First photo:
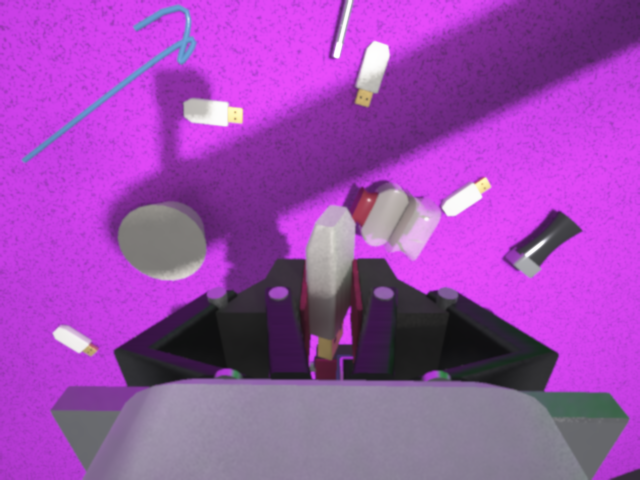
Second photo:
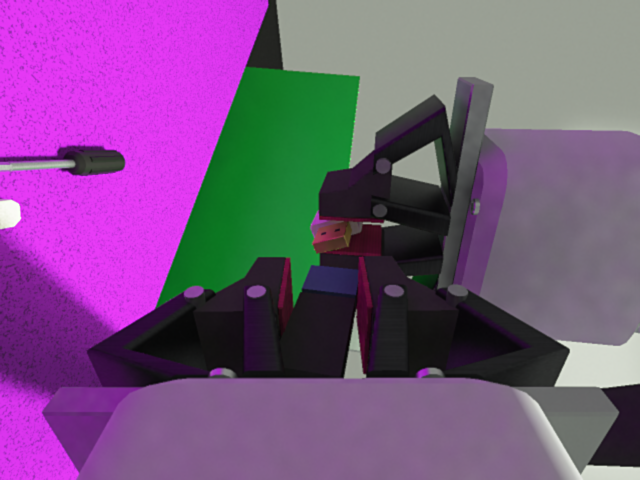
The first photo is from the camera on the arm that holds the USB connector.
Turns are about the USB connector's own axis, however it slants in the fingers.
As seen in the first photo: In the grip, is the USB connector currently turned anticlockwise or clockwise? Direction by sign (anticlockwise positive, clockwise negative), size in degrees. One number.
-20
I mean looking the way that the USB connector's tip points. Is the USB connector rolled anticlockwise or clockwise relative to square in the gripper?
Clockwise
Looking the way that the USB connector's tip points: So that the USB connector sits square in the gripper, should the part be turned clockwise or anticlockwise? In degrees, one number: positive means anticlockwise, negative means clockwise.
20
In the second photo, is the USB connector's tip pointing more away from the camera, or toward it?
Toward
